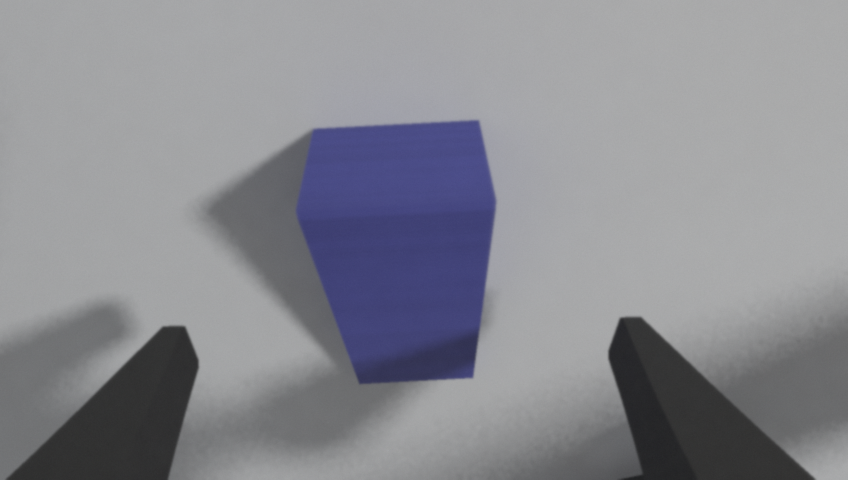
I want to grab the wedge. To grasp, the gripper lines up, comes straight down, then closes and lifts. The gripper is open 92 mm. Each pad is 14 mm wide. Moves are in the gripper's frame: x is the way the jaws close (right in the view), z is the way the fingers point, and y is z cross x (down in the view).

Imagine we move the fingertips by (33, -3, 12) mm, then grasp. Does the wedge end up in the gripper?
No.

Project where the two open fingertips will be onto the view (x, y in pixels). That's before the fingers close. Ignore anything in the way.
(349, 292) and (741, 285)

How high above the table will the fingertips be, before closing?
15 mm
